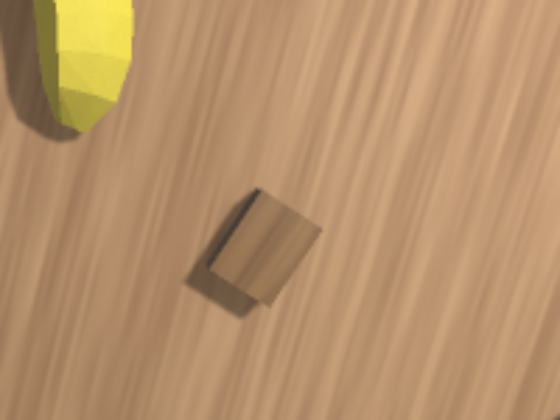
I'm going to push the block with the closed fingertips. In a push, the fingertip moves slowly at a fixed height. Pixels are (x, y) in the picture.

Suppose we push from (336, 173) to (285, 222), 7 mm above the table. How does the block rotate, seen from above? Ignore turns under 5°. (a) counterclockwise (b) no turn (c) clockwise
b
